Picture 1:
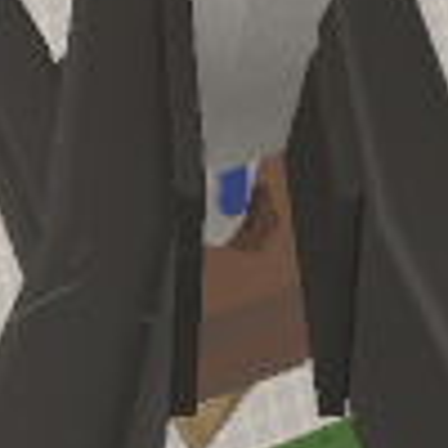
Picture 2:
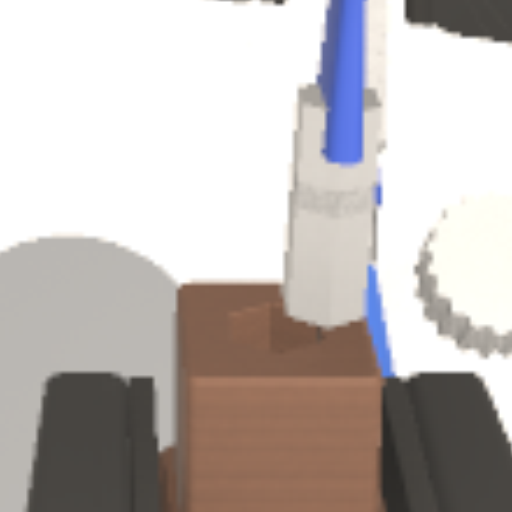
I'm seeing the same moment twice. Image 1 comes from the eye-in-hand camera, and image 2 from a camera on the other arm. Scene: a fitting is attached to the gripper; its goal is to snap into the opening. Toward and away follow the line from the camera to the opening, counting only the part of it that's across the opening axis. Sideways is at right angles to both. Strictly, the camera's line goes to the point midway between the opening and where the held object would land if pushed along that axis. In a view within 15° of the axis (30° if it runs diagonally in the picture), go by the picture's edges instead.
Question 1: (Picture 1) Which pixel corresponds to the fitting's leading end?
(210, 214)

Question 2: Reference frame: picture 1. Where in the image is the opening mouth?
(243, 215)

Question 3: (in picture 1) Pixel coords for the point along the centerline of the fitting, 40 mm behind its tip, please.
(246, 31)

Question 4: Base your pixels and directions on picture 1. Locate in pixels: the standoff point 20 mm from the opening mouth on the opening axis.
(273, 131)

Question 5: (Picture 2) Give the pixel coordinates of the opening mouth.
(275, 327)

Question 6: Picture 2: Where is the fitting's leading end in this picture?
(322, 307)

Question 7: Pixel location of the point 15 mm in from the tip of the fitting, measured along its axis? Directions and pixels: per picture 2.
(339, 98)

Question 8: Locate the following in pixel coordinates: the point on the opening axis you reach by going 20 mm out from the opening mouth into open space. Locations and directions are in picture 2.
(281, 48)

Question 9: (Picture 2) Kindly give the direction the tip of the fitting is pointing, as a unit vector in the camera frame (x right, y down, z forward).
[-0.05, 0.97, 0.23]

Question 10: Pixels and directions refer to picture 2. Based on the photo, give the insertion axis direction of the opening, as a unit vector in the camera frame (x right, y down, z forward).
[0.00, 0.97, 0.23]

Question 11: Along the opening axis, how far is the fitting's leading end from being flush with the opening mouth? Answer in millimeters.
1.7 mm

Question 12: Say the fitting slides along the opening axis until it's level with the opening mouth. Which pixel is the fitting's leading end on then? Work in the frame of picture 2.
(321, 330)

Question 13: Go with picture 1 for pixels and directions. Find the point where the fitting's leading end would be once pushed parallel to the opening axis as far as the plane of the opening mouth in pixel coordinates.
(208, 220)

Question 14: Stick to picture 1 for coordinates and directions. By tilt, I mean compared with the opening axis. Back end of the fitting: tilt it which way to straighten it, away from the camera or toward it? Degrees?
Away from the camera, 2°

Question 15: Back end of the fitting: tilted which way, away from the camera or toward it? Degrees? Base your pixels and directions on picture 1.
Toward the camera, 2°

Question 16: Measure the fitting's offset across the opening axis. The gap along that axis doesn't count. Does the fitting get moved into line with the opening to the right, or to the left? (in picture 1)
right

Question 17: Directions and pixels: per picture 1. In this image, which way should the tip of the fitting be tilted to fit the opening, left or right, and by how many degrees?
Left, 2 degrees

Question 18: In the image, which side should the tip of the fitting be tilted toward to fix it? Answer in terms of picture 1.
Left

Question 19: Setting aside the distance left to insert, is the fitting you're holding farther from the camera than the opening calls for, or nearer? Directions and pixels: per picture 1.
Nearer

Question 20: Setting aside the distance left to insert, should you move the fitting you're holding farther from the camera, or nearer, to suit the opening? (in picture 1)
Farther
